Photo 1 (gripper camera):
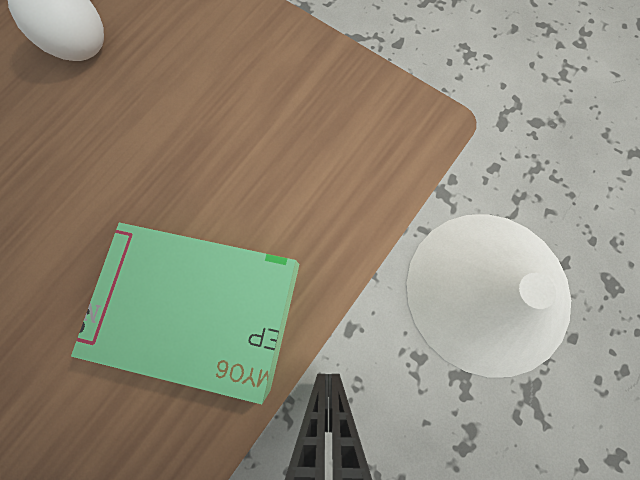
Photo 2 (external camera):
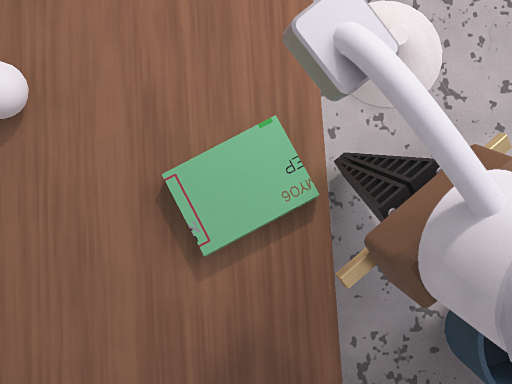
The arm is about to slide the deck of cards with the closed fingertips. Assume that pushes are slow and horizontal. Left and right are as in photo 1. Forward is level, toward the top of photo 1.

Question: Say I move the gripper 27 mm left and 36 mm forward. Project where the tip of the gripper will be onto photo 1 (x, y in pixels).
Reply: [268, 300]

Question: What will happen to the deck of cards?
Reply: It slides, and turns counterclockwise by about 10° (seen from above).
